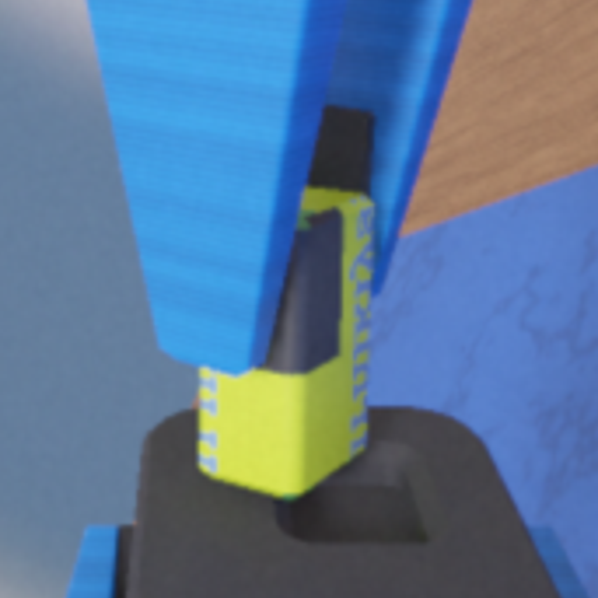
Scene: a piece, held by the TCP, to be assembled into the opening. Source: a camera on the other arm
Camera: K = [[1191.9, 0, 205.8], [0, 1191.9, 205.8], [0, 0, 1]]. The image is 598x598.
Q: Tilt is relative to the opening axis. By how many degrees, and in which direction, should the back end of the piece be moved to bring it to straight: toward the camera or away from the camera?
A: 4°, toward the camera
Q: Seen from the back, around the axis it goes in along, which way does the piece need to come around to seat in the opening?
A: Counterclockwise
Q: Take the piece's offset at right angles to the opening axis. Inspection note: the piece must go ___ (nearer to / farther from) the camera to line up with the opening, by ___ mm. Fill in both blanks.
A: Nearer to, 2.6 mm
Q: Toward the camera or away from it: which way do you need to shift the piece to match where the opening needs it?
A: Toward
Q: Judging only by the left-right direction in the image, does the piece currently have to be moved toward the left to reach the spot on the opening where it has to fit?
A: No
